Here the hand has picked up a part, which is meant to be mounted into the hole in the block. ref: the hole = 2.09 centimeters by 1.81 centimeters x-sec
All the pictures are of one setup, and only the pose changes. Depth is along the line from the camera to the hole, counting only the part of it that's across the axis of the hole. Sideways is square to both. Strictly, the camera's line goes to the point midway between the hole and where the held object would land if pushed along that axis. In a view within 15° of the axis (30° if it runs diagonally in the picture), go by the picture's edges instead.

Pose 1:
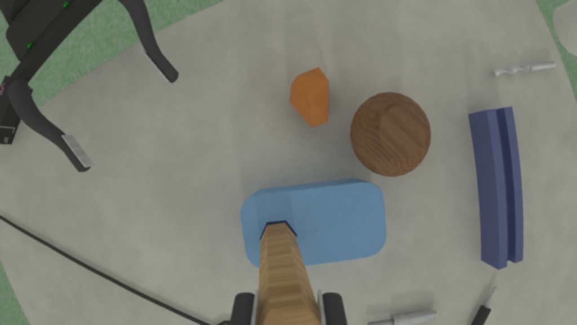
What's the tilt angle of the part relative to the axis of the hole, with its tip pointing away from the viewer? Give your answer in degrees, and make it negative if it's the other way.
-2.3

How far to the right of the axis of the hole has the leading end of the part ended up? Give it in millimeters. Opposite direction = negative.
-0.1

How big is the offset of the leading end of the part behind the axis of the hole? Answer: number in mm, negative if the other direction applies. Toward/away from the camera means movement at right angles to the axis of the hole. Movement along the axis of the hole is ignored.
0.4

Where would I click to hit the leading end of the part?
[277, 238]

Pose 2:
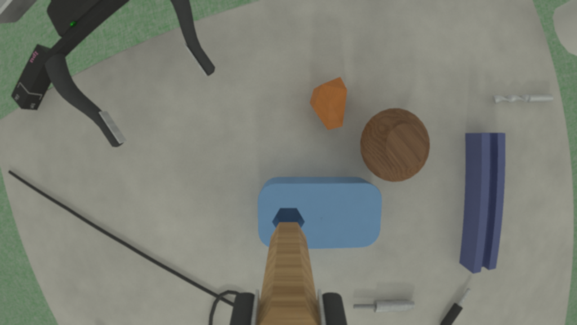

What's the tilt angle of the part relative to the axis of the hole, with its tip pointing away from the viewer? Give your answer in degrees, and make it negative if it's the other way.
0.0

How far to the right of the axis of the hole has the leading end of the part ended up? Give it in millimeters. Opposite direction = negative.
0.0

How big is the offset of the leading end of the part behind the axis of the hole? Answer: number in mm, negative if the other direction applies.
0.0

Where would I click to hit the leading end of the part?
[288, 236]

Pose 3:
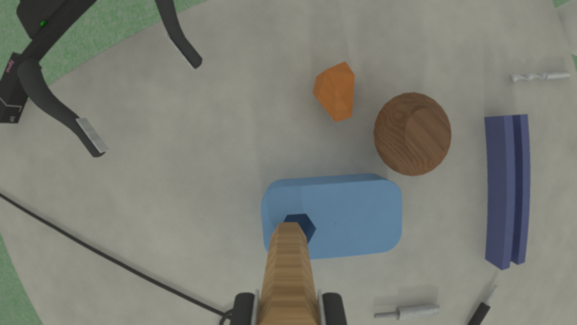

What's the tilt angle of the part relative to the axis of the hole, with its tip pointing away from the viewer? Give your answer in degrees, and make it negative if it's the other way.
0.0

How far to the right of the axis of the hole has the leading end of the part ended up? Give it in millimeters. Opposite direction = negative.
-5.2

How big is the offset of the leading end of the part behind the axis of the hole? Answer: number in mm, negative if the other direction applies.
2.4

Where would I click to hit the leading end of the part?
[288, 236]

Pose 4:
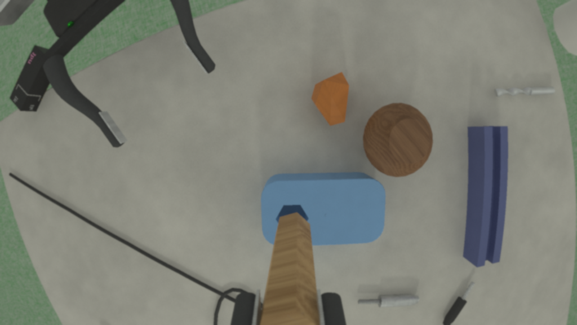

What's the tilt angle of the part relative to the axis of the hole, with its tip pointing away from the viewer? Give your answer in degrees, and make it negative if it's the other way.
-2.6

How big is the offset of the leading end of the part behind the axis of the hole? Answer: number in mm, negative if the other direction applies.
-3.2

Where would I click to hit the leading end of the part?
[292, 228]

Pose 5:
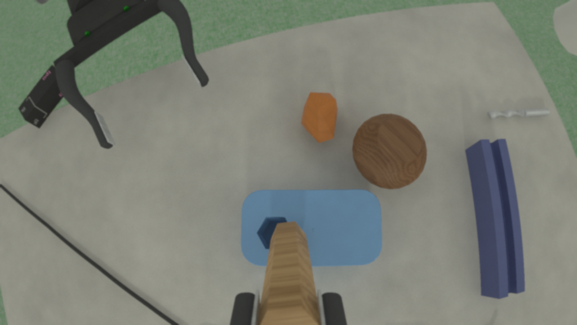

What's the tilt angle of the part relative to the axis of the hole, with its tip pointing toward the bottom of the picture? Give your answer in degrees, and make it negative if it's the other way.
-20.8

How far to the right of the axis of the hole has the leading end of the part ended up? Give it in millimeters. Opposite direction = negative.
7.4

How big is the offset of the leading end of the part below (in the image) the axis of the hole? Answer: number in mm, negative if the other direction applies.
2.2

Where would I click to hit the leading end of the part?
[288, 236]

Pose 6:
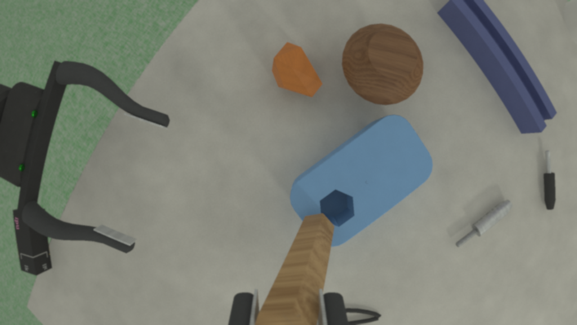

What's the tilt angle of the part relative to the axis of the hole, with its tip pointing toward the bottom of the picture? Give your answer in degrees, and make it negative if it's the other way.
-6.5

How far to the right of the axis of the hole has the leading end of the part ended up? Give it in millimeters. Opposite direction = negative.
-11.0

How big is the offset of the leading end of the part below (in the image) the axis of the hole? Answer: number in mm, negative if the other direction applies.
10.6

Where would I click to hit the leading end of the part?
[316, 229]

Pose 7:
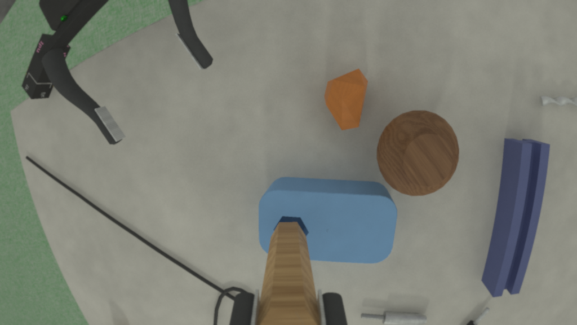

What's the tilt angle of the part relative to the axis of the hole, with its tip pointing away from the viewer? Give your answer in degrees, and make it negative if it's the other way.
9.0

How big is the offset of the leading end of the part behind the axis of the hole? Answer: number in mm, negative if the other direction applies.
-2.3

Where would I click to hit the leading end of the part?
[288, 236]

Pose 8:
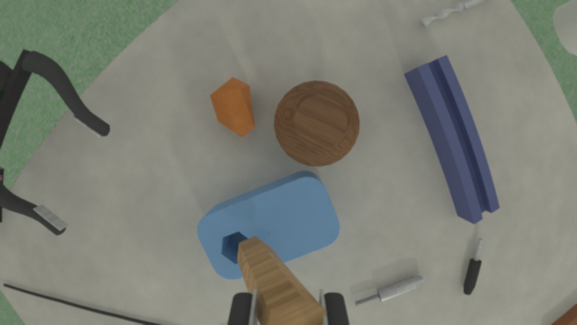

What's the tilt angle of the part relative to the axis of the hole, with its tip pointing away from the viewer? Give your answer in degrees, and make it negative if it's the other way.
11.6

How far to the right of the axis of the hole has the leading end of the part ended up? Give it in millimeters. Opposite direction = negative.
9.4

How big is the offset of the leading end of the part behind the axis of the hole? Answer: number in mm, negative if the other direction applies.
-5.7

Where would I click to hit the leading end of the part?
[253, 252]
